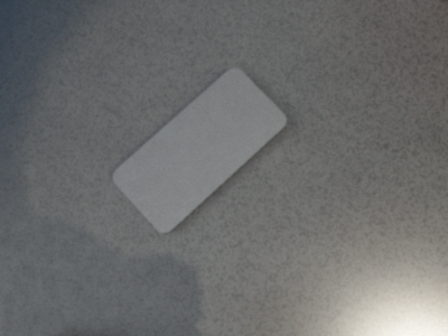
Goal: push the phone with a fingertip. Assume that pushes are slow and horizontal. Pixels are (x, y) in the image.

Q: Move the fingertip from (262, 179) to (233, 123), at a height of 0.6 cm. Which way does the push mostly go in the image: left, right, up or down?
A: up

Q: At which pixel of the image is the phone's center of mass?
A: (200, 149)

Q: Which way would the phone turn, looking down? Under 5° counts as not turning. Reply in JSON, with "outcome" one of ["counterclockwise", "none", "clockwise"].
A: {"outcome": "counterclockwise"}
